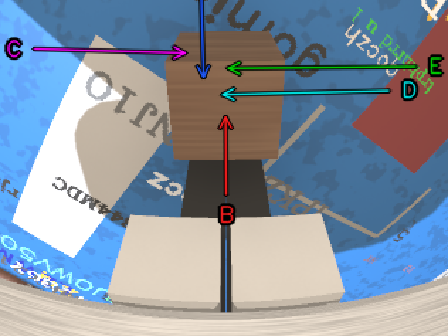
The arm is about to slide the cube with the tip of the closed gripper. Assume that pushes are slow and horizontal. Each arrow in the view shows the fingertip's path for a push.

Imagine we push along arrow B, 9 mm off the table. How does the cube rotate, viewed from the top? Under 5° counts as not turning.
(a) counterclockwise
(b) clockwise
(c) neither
c
